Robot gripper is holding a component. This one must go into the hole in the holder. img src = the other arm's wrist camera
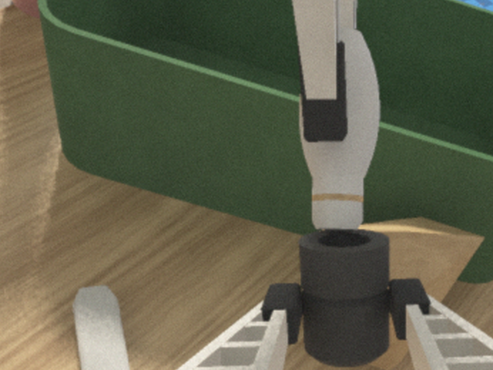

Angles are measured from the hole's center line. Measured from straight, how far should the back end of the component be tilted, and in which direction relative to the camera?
17.3°, toward the camera
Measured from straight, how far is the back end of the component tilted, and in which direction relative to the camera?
17.3°, away from the camera
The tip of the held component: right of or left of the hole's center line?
left
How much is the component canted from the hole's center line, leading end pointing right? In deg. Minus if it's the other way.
-2.7
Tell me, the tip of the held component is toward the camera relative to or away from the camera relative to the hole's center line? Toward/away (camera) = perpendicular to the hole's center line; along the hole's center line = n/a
away
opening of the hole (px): (344, 239)
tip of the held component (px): (336, 229)
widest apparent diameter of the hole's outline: 52 px
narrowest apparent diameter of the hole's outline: 14 px
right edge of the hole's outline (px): (370, 239)
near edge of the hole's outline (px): (344, 247)
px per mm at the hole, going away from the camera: 1.3
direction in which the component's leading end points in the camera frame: [-0.02, 1.00, 0.06]
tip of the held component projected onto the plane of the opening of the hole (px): (337, 236)
